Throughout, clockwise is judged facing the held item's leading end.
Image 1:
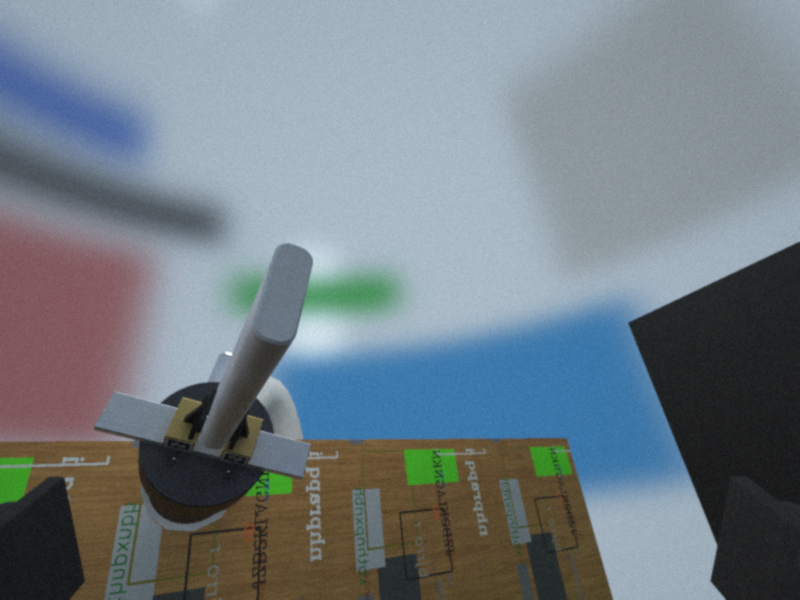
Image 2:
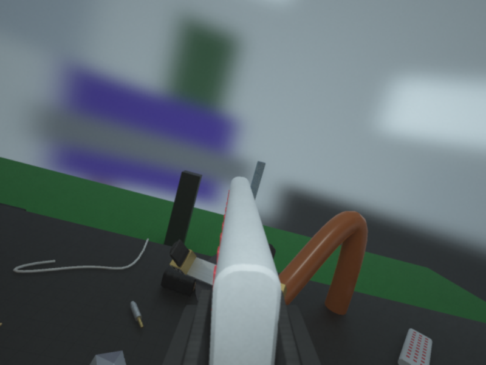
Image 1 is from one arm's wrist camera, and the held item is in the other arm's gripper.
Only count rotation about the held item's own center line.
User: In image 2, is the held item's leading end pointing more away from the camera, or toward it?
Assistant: away
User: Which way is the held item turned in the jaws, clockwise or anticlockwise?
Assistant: anticlockwise
